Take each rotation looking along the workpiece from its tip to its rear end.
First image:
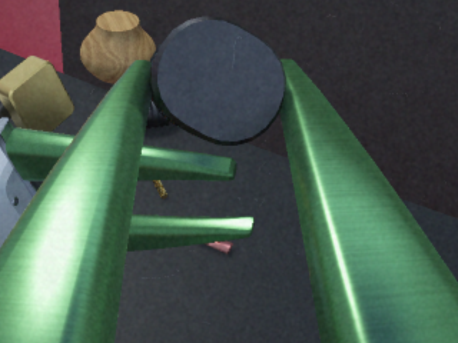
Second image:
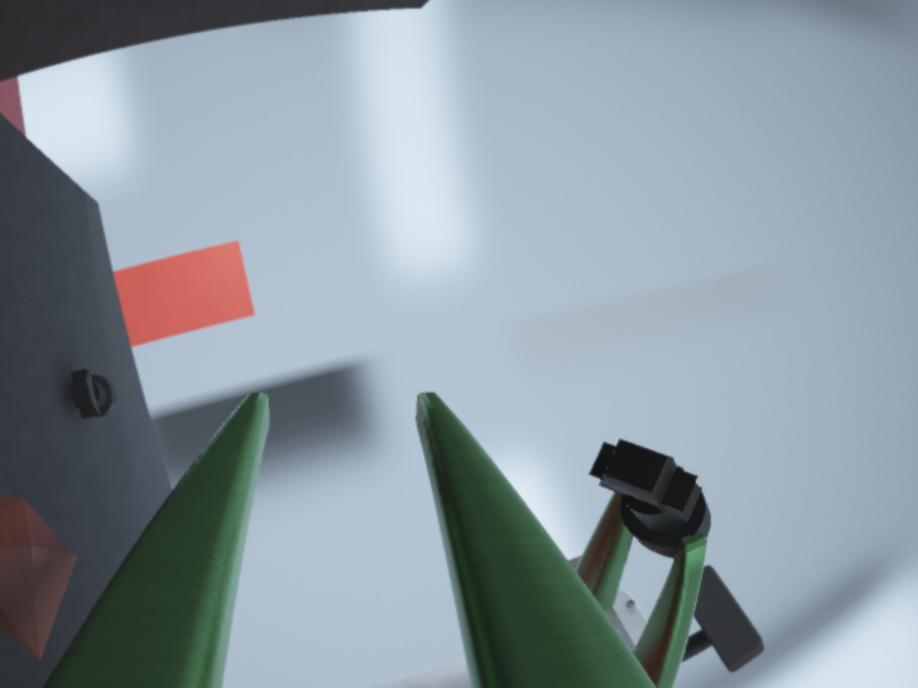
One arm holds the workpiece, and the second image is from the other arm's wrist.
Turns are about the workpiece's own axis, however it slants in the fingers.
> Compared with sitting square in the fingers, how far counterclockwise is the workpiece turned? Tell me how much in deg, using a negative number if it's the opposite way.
30
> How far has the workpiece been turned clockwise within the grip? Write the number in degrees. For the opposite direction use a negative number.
-30
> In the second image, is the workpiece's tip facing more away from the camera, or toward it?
toward
